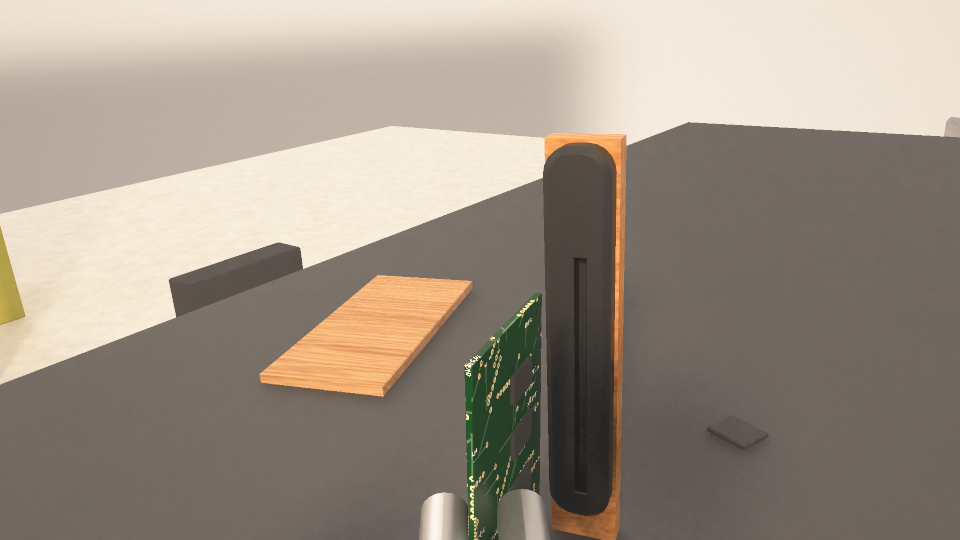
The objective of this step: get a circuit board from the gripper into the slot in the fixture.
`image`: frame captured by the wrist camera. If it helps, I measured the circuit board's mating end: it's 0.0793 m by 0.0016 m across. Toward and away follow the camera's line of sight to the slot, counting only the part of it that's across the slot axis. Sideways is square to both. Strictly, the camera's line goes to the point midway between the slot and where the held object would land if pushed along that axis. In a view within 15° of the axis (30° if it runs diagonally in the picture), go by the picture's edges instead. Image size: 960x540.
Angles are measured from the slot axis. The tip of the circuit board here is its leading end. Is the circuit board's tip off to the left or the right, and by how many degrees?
The right, 2°
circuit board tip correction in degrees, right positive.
-2
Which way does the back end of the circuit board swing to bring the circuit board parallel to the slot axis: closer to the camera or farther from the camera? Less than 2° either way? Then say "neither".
neither
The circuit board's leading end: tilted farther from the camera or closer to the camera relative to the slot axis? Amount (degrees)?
Farther, 1°
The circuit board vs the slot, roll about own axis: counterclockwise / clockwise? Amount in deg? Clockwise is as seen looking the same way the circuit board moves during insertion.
Clockwise, 1°
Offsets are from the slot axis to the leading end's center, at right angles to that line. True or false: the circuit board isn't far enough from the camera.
True
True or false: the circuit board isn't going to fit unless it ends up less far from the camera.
False
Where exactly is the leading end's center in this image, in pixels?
(537, 438)
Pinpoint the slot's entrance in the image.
(580, 382)
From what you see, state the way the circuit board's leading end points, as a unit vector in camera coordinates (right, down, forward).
[0.38, -0.30, 0.87]
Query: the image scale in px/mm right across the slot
3.3
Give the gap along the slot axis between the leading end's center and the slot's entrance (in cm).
4.37 cm
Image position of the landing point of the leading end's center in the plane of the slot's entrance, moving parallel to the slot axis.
(580, 362)
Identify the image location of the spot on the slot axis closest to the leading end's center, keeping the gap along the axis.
(537, 461)
